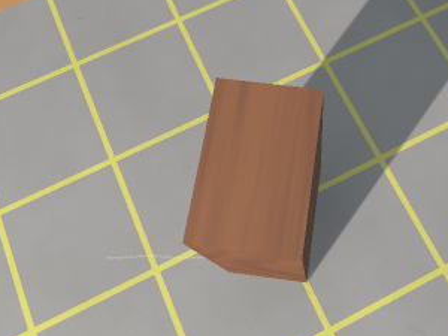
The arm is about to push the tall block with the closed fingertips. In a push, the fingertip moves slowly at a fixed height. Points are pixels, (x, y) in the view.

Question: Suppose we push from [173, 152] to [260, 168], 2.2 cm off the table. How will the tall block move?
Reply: It slides, and turns clockwise by about 30° (seen from above).
